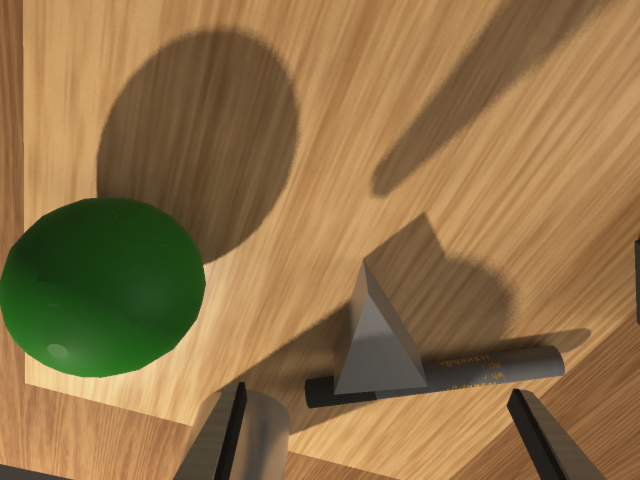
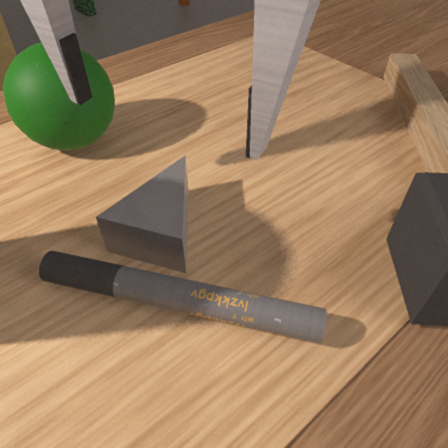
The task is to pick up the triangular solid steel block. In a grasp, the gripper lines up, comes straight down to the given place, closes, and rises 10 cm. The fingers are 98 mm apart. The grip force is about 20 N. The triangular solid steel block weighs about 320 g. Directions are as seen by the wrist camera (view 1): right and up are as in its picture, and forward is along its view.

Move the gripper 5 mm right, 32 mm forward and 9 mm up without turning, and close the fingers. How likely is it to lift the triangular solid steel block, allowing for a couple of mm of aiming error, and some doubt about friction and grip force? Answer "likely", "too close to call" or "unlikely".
too close to call
